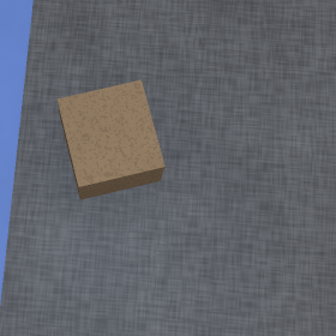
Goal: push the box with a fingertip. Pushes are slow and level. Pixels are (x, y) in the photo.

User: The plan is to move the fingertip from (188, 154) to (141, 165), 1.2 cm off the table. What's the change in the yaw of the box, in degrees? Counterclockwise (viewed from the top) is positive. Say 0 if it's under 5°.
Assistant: -21
